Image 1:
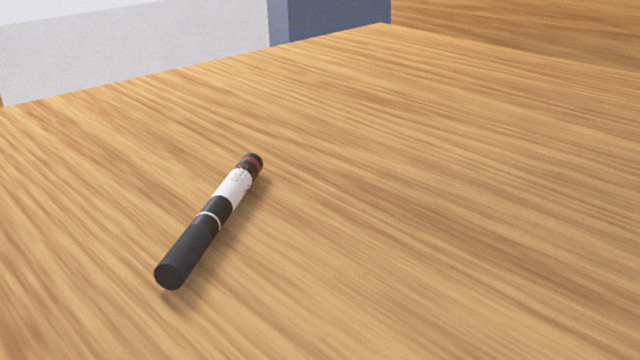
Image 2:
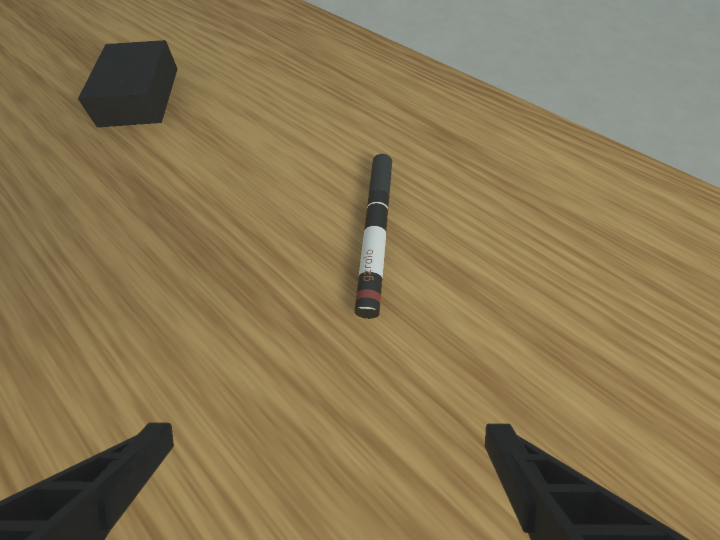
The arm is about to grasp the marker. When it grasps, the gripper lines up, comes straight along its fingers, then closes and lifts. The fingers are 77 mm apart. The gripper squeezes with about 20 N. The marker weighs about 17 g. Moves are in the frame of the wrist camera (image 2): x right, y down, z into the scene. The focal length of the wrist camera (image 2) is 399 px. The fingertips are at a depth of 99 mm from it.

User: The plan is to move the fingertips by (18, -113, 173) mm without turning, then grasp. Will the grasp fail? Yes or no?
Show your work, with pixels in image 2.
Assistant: Open fingertips: (319, 164) and (432, 162)
Their height above the table: 46 mm
Way in: clear.
Between the pads: nothing. They close 40 mm to the side of it.
Answer: Yes
